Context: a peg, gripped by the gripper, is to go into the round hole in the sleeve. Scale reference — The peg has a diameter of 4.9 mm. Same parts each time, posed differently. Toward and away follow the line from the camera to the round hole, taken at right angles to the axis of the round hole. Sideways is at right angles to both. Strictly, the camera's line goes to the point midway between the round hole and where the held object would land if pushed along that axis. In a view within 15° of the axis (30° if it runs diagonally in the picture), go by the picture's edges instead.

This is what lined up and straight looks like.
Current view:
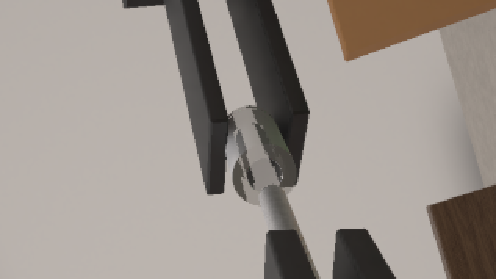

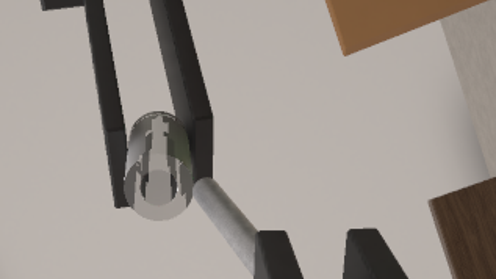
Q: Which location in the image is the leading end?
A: [204, 189]

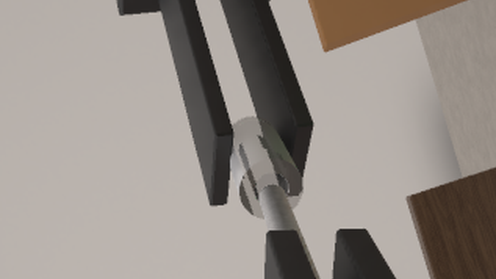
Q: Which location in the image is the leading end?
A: [272, 196]

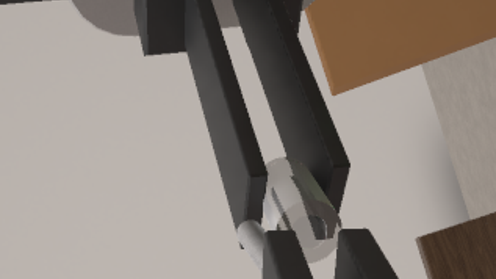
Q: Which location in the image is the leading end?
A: [249, 232]

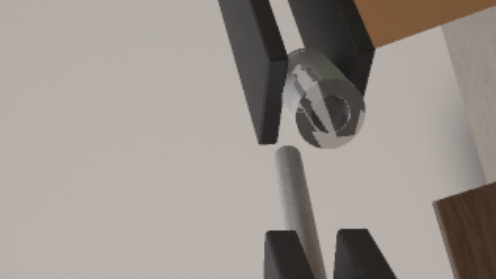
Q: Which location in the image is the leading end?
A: [286, 157]

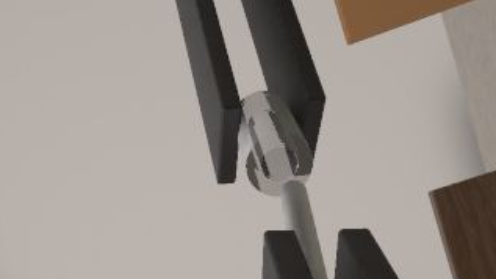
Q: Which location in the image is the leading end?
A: [293, 192]

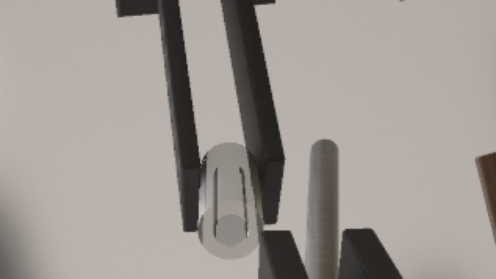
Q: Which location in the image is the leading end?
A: [324, 150]

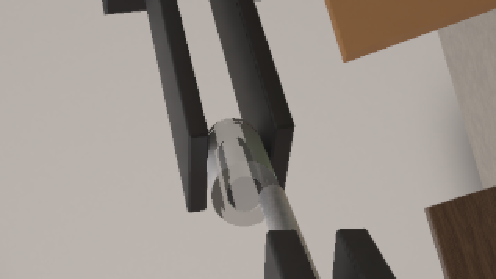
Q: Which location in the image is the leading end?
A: [272, 196]
